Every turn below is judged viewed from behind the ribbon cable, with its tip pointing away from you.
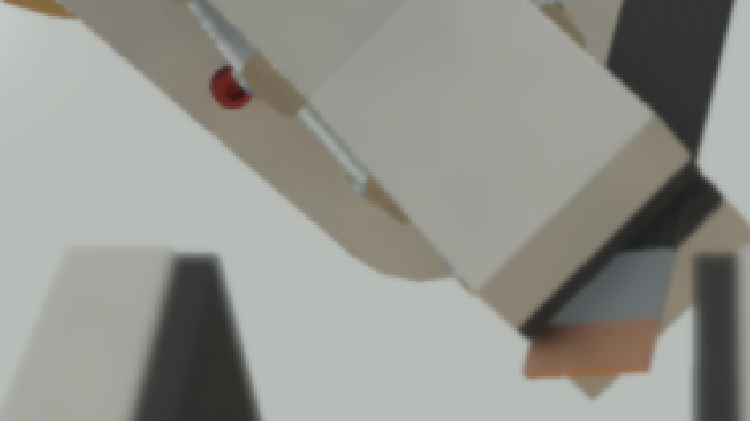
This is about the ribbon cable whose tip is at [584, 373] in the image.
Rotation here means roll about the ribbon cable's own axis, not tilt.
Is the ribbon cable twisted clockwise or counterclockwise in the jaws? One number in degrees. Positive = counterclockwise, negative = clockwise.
+4.4
